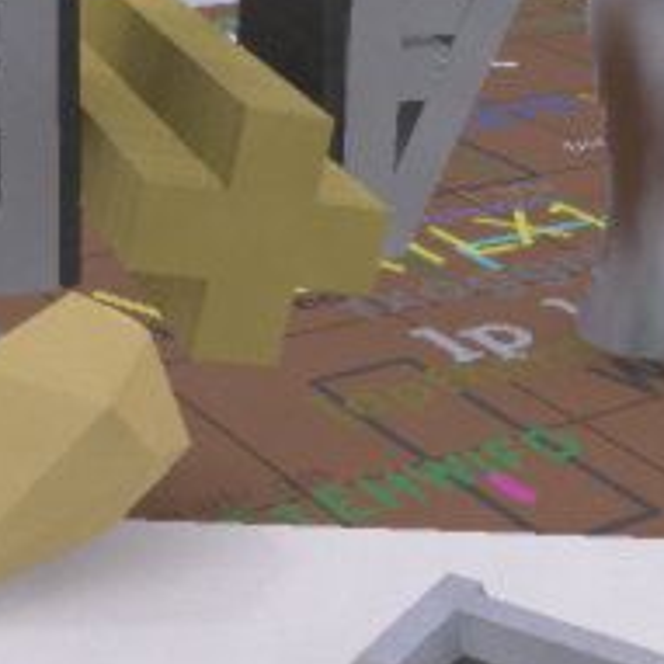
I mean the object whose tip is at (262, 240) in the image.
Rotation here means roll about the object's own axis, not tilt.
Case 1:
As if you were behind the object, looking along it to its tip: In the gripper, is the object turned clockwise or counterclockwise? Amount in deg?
counterclockwise, 12°

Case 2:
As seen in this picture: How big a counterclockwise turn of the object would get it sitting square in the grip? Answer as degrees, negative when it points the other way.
12

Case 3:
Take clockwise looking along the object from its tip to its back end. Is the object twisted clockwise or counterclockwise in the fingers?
clockwise

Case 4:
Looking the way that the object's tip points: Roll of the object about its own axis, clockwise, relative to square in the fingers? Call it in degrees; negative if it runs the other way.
-12
